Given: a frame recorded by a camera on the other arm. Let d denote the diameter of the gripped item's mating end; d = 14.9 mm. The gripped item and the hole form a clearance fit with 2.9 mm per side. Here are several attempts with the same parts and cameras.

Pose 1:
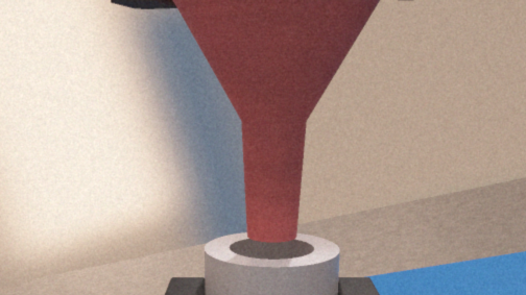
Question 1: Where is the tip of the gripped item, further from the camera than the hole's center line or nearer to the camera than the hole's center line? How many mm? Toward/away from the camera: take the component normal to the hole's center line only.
0.0 mm

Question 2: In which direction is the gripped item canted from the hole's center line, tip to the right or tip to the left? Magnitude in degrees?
0°
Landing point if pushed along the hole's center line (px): (271, 247)

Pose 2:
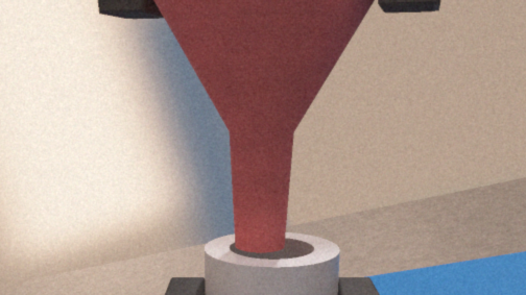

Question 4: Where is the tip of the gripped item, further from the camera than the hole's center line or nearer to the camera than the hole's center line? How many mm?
0.2 mm nearer

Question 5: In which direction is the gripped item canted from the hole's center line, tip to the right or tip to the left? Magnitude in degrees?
0°
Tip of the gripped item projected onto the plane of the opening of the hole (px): (259, 247)

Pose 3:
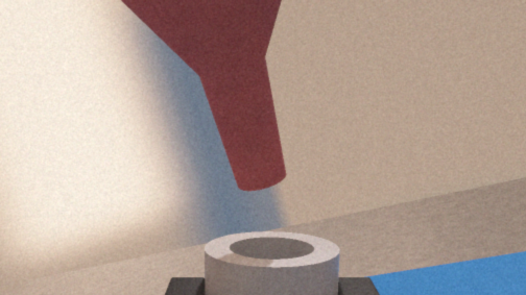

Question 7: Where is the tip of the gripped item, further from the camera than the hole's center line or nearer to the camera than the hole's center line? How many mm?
1.3 mm further

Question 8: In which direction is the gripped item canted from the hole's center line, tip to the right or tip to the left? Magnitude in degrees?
14° right
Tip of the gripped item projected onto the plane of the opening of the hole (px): (261, 246)

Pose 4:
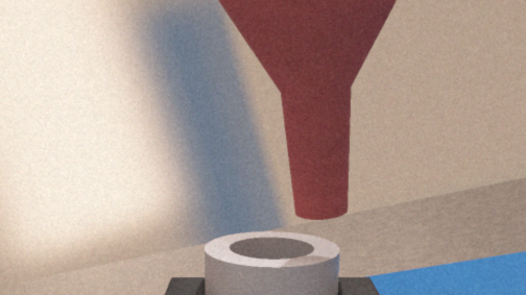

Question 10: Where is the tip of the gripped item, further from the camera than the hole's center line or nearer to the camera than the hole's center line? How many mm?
4.7 mm nearer

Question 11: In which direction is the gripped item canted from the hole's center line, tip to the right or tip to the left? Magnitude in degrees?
5° right
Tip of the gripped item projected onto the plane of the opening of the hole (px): (319, 254)

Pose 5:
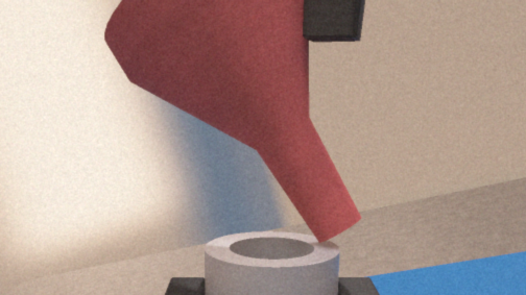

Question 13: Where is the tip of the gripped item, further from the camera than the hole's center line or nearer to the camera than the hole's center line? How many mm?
4.5 mm further

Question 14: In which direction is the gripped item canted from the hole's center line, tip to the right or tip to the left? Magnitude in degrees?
33° right
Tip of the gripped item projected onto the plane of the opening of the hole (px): (339, 244)

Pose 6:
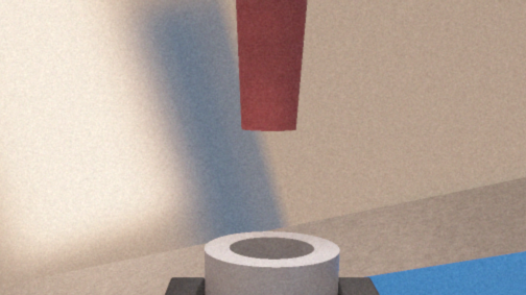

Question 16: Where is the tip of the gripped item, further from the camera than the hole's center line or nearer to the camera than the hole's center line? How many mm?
7.3 mm nearer

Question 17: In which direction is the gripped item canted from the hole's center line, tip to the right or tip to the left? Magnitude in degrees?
0°
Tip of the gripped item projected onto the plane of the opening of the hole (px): (266, 255)

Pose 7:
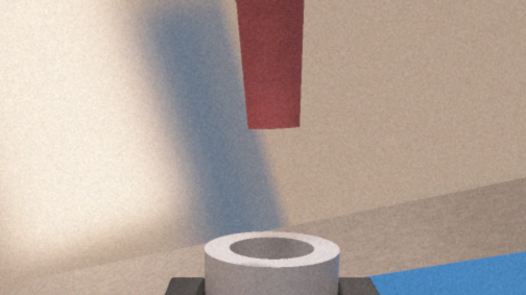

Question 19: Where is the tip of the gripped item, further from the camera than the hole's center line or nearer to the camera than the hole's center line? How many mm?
0.4 mm further

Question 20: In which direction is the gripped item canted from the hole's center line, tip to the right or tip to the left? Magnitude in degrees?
3° right
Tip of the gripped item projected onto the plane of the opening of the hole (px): (271, 247)

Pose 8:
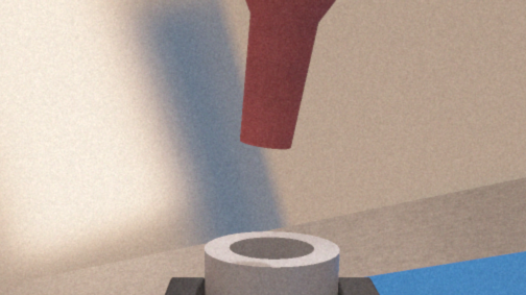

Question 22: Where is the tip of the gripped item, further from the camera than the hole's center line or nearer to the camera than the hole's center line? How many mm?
0.6 mm nearer

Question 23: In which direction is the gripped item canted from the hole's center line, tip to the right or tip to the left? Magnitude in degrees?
8° left
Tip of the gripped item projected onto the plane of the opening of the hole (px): (264, 248)
